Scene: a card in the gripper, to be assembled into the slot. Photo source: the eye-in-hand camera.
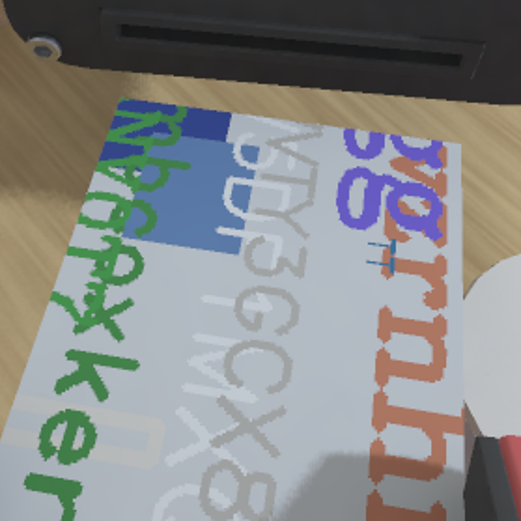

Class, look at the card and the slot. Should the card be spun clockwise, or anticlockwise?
clockwise
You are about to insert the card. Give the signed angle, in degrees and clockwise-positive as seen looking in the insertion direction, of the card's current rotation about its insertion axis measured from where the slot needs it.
-3°
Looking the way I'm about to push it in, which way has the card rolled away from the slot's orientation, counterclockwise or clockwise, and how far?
Counterclockwise, 3°.
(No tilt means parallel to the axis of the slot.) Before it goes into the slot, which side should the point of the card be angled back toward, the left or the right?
It should be angled back toward the left.
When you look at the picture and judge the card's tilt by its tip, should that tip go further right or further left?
The tip should go further left.
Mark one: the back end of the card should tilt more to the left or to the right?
right
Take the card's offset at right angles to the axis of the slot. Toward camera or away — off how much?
4.6 mm away from the camera.
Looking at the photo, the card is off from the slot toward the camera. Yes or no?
No
